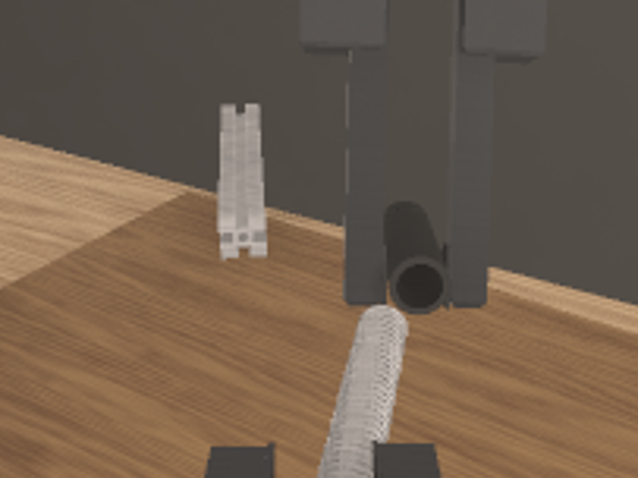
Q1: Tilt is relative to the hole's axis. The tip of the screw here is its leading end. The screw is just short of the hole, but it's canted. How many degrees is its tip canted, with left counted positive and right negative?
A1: -12°

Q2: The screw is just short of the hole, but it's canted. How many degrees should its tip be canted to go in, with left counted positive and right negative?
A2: +12°

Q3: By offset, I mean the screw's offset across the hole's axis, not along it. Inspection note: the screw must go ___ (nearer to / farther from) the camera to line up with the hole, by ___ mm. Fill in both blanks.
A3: Farther from, 2.1 mm

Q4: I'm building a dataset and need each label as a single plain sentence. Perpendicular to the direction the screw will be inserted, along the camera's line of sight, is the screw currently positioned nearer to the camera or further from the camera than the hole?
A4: It is positioned nearer to the camera.

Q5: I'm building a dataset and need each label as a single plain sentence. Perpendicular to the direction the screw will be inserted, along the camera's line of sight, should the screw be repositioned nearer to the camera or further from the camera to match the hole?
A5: It should be repositioned further from the camera.

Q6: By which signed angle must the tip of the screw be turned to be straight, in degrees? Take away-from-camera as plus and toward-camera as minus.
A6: +9°

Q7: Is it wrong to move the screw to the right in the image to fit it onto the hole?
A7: No

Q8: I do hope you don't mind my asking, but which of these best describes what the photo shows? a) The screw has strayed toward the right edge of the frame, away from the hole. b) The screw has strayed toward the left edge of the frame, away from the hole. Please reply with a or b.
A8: b

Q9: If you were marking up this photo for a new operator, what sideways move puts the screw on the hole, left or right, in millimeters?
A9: Right, 9.0 mm
